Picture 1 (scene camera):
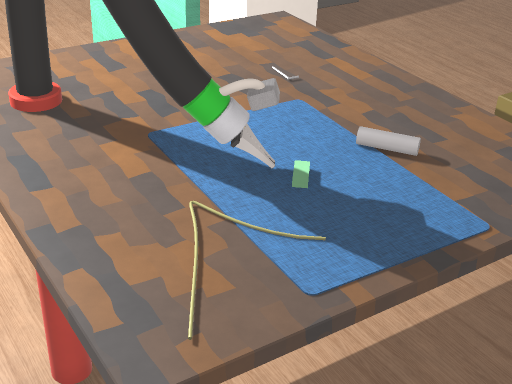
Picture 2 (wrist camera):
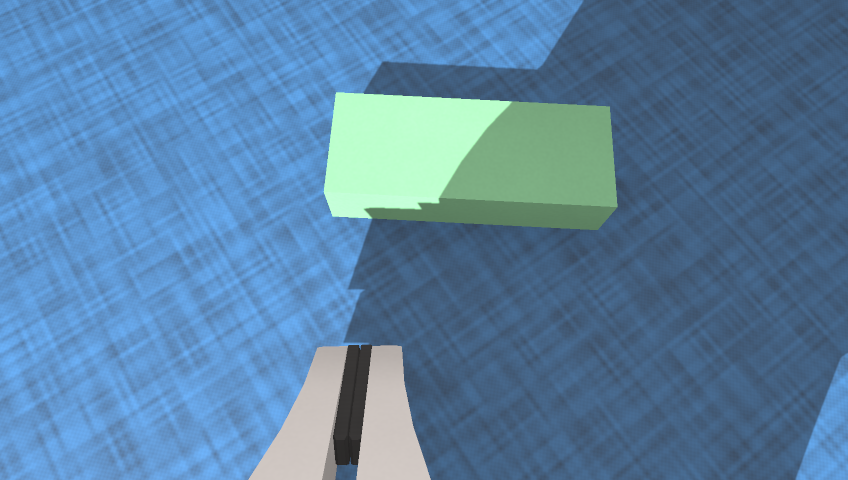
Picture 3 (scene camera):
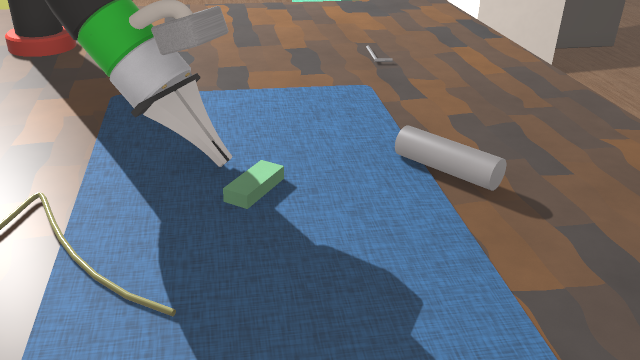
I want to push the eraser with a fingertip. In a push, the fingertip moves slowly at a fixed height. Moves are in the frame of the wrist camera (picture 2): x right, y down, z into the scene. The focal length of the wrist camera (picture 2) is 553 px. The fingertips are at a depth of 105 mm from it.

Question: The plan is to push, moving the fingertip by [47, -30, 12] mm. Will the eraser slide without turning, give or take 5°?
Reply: No.

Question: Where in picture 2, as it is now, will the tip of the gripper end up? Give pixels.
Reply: [589, 201]
